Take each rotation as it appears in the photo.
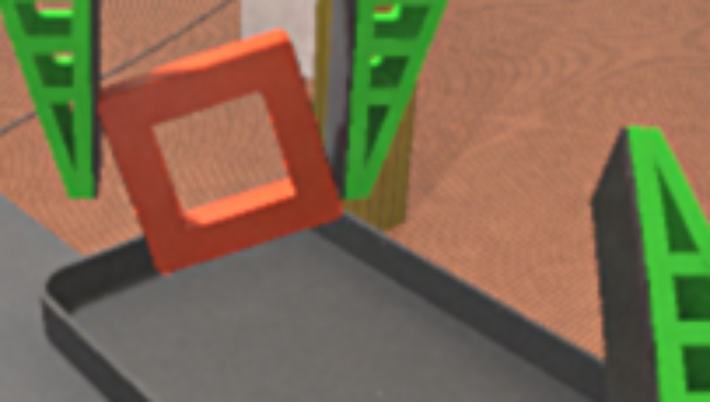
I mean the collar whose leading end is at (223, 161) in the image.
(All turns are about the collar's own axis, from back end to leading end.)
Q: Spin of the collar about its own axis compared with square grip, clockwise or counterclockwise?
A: Counterclockwise

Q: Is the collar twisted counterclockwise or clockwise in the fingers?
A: Counterclockwise
